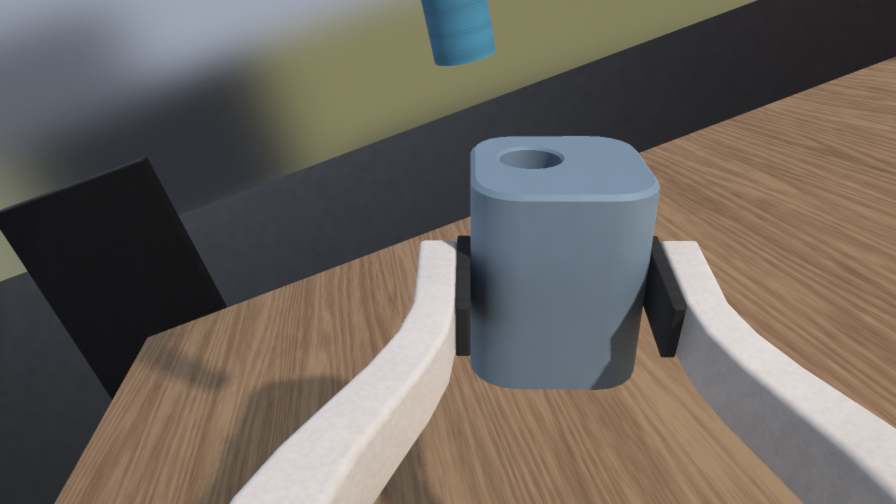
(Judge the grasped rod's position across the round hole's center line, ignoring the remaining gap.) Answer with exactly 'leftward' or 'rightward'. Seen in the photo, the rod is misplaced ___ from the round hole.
leftward

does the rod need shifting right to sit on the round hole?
yes

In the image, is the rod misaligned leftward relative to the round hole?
Yes

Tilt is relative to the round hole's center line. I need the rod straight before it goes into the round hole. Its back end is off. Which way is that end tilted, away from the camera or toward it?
Toward the camera.

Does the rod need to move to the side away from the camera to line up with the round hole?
No

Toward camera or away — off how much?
3 mm away from the camera.

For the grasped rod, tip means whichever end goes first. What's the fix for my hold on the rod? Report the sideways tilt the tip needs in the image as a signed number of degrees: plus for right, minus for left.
-11.1°

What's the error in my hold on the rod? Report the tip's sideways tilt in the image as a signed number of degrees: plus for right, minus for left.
11.1°
